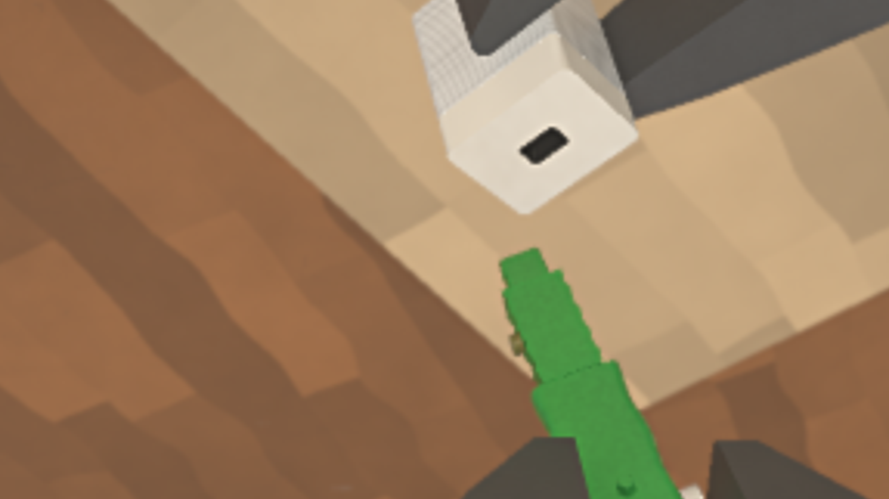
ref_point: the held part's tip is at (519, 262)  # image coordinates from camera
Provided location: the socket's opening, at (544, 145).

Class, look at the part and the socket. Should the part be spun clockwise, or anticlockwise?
anticlockwise
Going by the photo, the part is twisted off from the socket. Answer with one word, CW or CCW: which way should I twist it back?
CCW
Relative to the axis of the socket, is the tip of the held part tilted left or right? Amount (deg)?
7 degrees left
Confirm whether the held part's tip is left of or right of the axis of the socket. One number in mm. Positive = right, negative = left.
-6.5
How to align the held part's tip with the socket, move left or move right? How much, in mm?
6.5 mm right
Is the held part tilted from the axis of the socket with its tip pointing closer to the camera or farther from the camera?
farther
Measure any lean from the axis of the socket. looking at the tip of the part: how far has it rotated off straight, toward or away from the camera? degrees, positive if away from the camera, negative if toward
+3°
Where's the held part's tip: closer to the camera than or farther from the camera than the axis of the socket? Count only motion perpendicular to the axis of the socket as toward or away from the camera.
closer
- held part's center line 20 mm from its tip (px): (581, 397)
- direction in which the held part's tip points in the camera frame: [-0.28, -0.81, 0.52]
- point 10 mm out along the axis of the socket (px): (563, 207)
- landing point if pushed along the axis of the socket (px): (475, 107)
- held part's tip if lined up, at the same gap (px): (590, 296)
